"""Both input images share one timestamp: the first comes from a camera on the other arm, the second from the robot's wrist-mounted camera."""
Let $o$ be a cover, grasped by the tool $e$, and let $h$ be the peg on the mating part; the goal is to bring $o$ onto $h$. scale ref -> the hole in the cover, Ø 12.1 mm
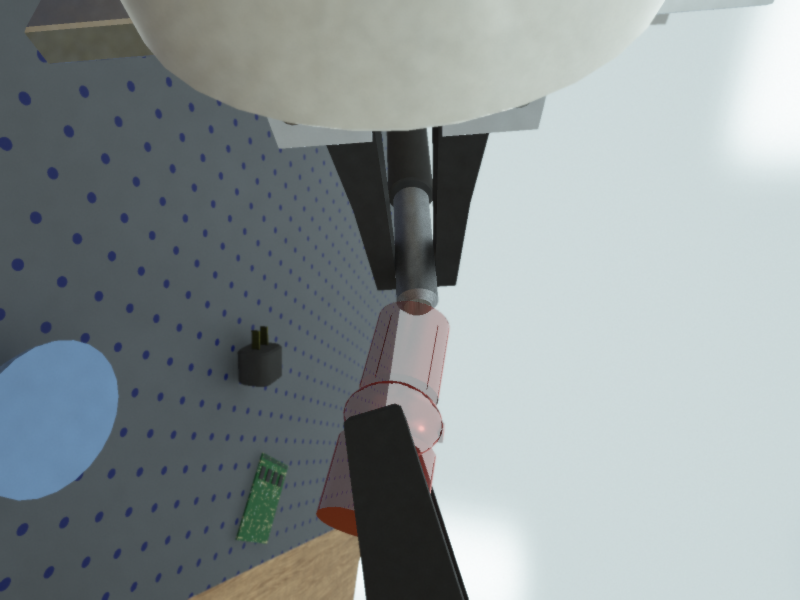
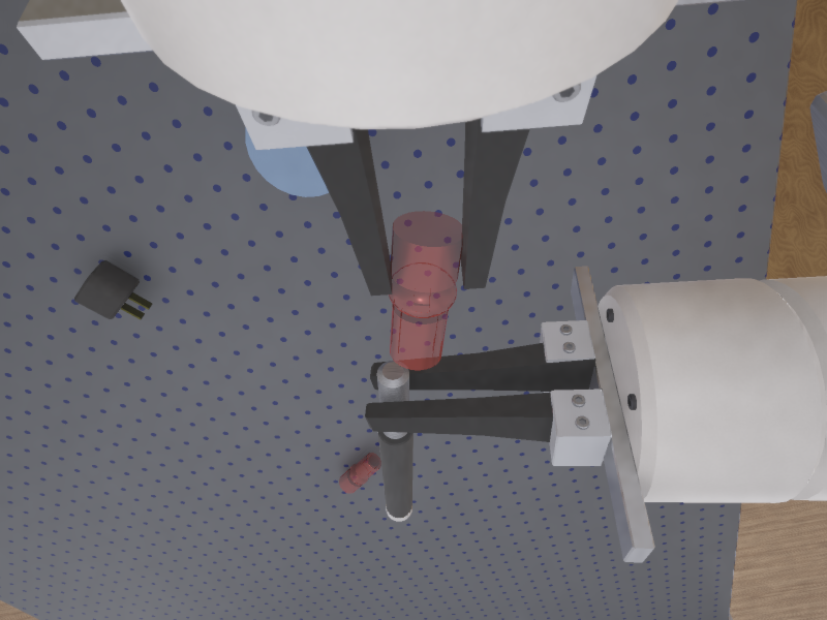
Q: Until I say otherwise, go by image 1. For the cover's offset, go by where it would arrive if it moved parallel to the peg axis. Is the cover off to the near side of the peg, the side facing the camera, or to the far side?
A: near
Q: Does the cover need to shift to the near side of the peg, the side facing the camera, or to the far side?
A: far
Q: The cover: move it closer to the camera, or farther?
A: Farther
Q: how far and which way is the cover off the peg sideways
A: 1.3 mm left
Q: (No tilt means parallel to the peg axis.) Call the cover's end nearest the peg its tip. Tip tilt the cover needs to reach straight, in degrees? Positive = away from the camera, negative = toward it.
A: -3°
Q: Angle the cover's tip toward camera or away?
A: toward
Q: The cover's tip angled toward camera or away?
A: away
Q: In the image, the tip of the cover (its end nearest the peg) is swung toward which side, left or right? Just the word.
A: right
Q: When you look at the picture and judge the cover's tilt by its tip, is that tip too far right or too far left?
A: The tip is too far right.
